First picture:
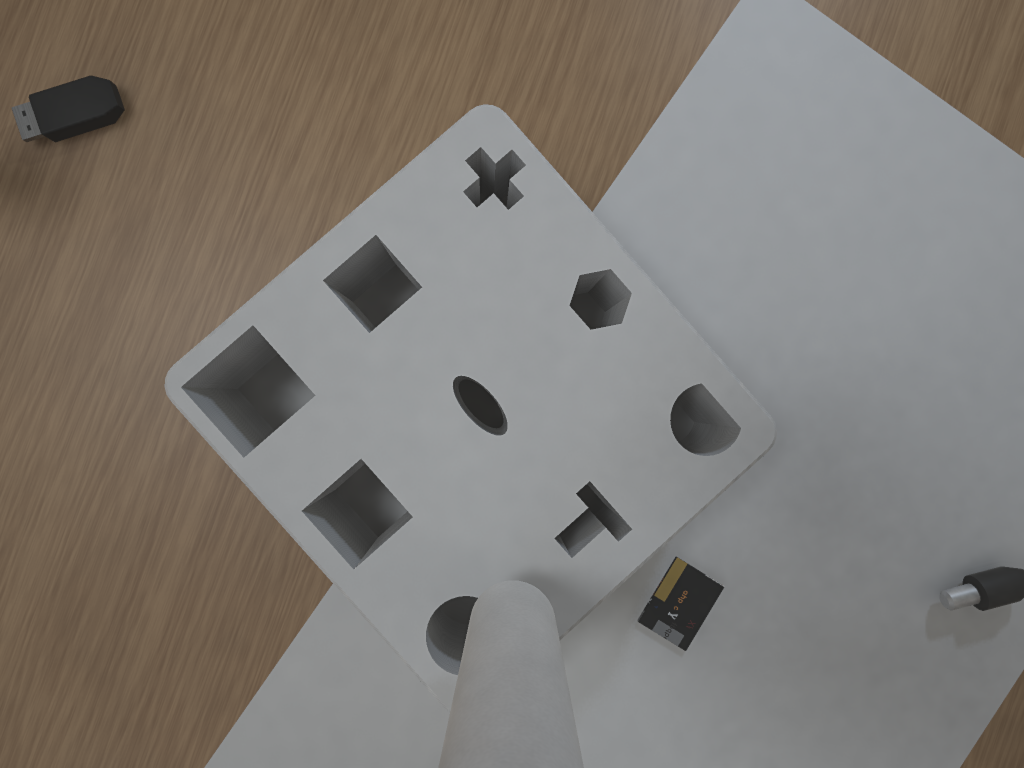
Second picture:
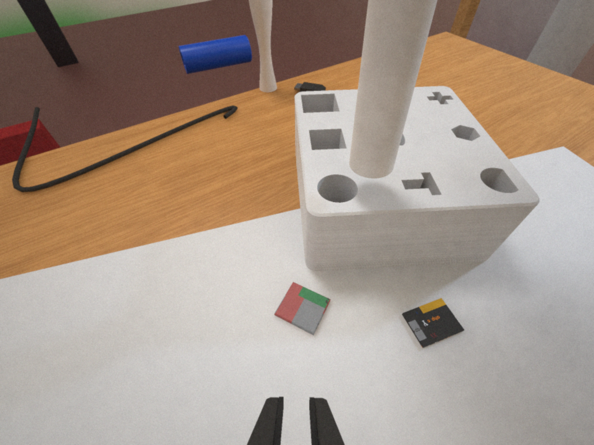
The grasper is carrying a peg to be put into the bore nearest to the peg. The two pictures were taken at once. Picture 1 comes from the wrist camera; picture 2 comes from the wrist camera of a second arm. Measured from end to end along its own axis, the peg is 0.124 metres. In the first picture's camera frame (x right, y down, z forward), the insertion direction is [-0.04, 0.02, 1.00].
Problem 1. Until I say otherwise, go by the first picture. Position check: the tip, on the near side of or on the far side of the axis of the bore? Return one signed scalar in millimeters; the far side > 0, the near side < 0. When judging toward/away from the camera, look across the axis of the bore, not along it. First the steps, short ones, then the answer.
The first picture: tip at [512, 623], bore at [465, 635]
The second picture: tip at [371, 164], bore at [337, 187]
Let g be the gap along the axis, d the offset away from the first picture's camera, and s the offset to the right in the first picture
s ≈ 14.8 mm
In the first picture it looks -4.4 mm out along the axis: 0.33 g + 0.94 d - 0.09 s = -4.4
In the second picture it looks 15.9 mm out along the axis: 0.73 g - 0.61 d - 0.31 s = 15.9
Solving: g = 19.6 mm, d = -10.1 mm
Answer: -10.1

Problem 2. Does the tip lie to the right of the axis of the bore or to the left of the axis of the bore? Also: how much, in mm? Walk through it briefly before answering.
Tip at [512, 623], bore at [465, 635]
Gap along the axis ≈ 19.7 mm
Pushed straight in, it lands at [510, 603]
Its miss has a component of 45.1 px right
Scale that way ≈ 3.05 px/mm
Offset = 45.1 / 3.05 = 14.8 mm
Answer: Right, 14.8 mm

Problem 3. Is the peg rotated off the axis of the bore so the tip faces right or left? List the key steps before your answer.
Tip at [512, 623]
50 mm back along its center line: [512, 692]
If it were straight, that would be at [521, 696]
The difference has a component of 9.6 px left
At about 4.4 px/mm, that's 9.6 / 4.4 = 2.2 mm
Its rear end leans asin(2.2 / 50) = 3° that way, so its tip points right
Answer: Right

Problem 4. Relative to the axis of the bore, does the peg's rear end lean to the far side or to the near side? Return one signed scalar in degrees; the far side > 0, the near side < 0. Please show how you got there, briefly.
If it were straight, the peg would be seen about 18° from end-on
It's seen about 17° from end-on
Its rear end leans 18 - 17 = 1° to the near side, so its tip points to the far side
Answer: -1
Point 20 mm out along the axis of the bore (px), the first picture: [463, 659]
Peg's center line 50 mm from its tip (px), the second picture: [387, 76]
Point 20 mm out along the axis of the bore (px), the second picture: [340, 163]
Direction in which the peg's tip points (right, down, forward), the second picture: [0.04, 0.67, 0.75]
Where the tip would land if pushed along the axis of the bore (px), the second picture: [365, 188]

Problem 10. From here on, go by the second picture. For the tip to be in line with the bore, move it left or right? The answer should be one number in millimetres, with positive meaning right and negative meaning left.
-17.6

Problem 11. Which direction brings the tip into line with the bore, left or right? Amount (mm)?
Left, 17.6 mm
